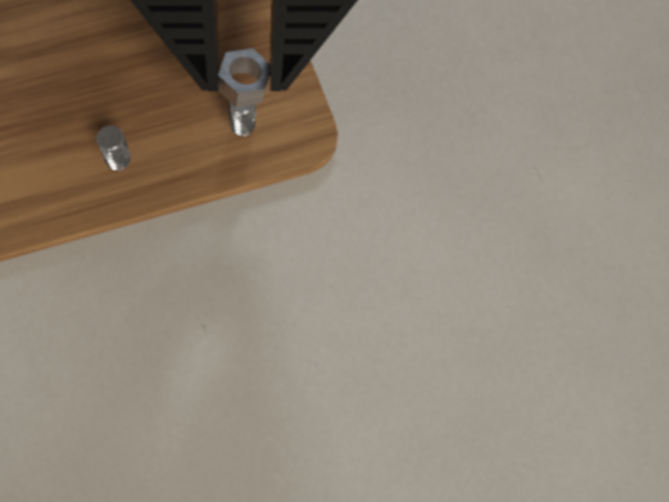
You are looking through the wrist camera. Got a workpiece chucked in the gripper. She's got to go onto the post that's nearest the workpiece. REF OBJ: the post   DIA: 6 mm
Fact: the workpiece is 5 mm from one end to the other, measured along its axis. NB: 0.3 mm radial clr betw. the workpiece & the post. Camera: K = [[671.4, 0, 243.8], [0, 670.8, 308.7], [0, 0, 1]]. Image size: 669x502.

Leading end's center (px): (242, 86)
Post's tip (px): (242, 101)
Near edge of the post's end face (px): (242, 112)
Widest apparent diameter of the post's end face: 27 px
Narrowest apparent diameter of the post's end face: 23 px
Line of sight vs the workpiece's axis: 36°
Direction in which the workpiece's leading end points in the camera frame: [-0.11, 0.29, 0.95]
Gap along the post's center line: 5.6 mm
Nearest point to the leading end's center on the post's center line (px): (242, 85)
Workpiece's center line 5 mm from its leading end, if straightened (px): (242, 70)
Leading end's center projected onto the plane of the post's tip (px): (242, 101)

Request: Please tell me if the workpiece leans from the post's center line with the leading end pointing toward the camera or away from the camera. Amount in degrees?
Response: 0°

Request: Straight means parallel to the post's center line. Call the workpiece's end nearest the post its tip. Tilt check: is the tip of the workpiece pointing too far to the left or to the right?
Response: left

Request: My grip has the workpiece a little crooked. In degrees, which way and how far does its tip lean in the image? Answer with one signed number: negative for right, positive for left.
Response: 6°

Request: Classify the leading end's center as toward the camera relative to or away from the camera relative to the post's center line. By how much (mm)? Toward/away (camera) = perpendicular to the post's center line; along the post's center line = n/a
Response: Toward, 0.2 mm
